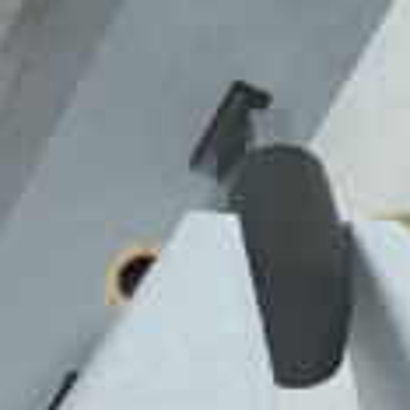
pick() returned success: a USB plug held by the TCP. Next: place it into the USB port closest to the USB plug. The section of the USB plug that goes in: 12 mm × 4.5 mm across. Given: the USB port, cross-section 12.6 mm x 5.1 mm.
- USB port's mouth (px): (229, 132)
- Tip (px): (264, 156)
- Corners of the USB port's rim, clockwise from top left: (235, 78), (274, 96), (222, 185), (184, 168)
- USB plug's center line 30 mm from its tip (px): (295, 304)
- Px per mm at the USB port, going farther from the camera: 7.9
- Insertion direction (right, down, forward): [-0.01, -0.33, 0.94]
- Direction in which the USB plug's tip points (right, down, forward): [0.03, -0.40, 0.91]
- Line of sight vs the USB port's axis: 24°
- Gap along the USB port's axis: 0.18 cm
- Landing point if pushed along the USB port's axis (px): (262, 149)
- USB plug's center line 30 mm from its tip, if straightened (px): (309, 283)
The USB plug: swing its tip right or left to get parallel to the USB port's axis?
Left
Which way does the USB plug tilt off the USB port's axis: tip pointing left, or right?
Right
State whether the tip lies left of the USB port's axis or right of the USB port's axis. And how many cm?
Right, 0.30 cm
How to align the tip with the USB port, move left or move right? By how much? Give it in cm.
Left, 0.30 cm
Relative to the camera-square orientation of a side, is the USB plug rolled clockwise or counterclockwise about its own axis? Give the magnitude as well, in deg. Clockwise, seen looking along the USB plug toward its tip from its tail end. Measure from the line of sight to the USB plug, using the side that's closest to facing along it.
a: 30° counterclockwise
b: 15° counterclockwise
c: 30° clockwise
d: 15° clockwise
d
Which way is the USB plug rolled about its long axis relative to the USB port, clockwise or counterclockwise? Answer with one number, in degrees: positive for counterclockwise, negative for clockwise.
25
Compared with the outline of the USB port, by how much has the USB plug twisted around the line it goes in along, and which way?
Anticlockwise, 25°.
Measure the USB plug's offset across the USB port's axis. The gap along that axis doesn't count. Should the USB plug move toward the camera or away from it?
toward
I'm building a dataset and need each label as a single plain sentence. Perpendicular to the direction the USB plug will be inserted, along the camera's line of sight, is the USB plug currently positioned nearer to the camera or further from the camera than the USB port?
It is positioned further from the camera.
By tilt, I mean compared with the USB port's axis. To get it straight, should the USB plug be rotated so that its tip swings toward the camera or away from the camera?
Away from the camera
